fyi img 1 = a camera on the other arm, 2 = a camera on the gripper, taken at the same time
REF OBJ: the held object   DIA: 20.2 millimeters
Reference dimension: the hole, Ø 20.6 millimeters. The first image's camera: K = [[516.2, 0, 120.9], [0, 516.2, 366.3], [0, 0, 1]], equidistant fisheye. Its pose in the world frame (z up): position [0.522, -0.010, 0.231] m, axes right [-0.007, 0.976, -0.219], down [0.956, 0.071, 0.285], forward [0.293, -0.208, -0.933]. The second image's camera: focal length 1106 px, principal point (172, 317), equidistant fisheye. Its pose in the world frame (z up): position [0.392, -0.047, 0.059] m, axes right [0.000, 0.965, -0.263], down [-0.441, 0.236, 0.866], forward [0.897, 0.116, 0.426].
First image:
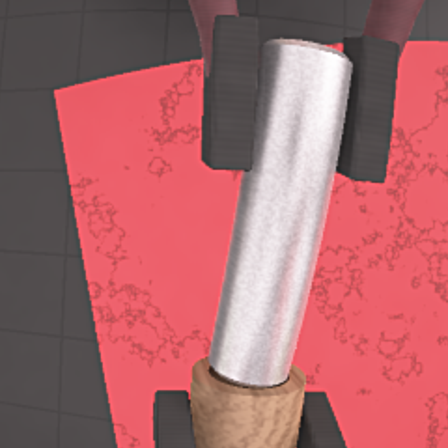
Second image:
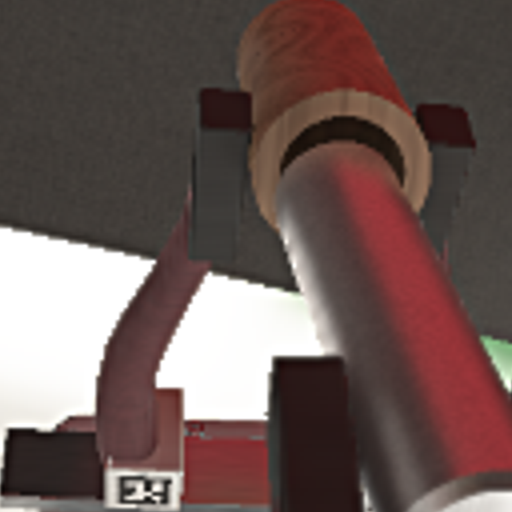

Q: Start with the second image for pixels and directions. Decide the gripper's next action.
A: Tilt the held object's rear end 4 deg left and 7 deg to the near side, pivoting on its tip. Shift the held object 2 mm right and 2 mm to the near side. Then guide it straight in.
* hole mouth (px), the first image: (249, 372)
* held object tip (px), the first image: (246, 370)
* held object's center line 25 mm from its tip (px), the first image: (268, 273)
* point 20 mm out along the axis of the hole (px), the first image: (255, 294)
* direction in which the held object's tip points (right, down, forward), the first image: [-0.11, 0.89, 0.45]
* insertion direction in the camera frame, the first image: [0.00, 0.93, 0.37]
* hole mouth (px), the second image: (342, 175)
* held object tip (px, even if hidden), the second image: (334, 193)
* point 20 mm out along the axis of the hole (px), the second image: (359, 230)
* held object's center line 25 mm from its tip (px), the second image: (371, 280)
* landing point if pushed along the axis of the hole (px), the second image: (333, 189)
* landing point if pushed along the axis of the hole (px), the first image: (246, 376)
